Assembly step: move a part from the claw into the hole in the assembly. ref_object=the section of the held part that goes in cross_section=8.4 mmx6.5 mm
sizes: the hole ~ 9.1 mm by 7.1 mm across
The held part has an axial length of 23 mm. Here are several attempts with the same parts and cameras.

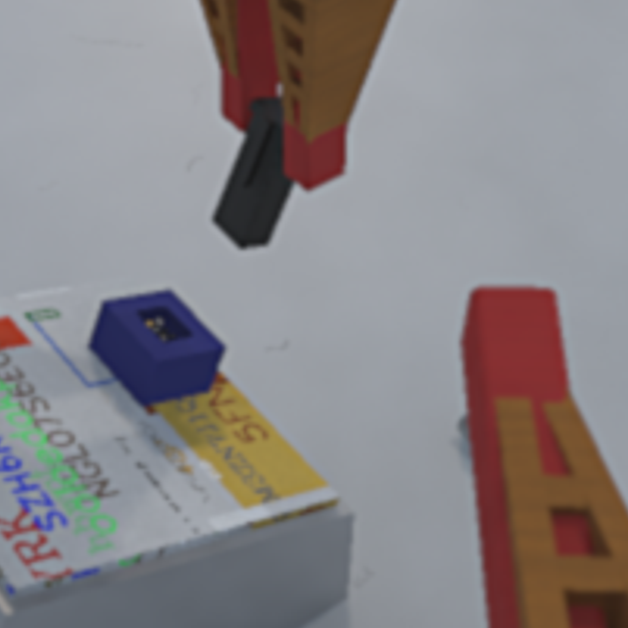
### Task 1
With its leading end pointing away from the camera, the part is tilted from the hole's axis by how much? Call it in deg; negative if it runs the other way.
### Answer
1
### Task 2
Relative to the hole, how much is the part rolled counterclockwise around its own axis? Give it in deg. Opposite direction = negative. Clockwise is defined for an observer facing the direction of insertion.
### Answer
0
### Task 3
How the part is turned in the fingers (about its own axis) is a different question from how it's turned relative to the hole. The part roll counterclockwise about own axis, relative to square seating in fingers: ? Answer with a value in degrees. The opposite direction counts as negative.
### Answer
0
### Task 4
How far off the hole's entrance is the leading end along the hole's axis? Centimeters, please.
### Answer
2.42 cm

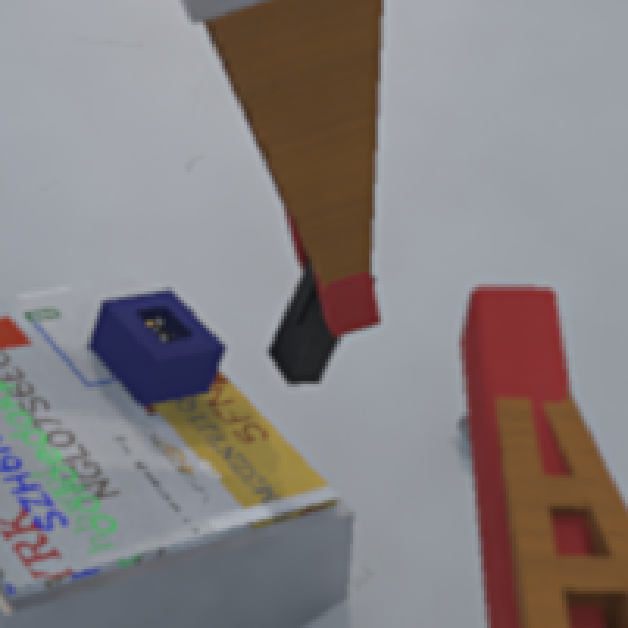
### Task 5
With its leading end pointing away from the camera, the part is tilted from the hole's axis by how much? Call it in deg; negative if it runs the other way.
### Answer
2
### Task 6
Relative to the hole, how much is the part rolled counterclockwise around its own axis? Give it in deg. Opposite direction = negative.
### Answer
-10
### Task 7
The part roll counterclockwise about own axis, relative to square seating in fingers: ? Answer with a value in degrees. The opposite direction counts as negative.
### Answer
14
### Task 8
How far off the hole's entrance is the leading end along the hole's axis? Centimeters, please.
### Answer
0.59 cm

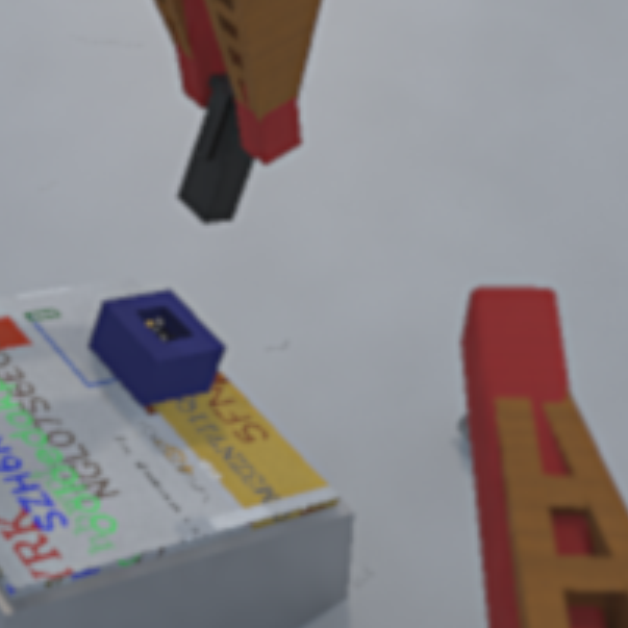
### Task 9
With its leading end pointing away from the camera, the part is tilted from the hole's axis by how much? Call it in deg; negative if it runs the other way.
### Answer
0
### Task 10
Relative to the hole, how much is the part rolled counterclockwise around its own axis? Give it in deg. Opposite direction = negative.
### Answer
0
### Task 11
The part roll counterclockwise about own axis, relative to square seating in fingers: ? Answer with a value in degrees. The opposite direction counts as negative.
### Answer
0
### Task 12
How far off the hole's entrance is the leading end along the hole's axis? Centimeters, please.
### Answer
2.35 cm
